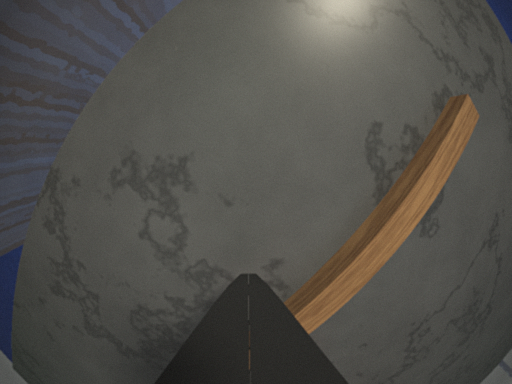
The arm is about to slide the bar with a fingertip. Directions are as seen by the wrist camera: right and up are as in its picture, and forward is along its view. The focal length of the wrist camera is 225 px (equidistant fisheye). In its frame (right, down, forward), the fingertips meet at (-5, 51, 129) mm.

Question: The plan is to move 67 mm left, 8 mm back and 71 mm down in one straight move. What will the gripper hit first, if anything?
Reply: Nothing
